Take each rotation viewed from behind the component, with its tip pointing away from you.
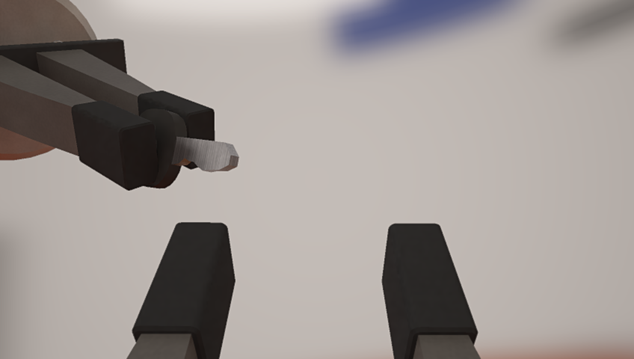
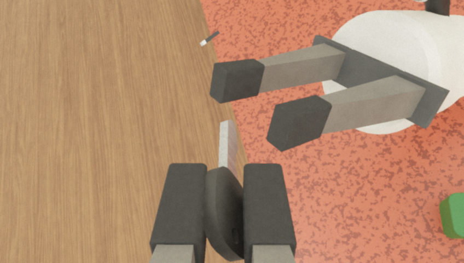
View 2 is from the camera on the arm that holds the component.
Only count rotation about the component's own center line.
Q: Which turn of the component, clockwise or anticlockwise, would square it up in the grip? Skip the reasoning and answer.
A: clockwise
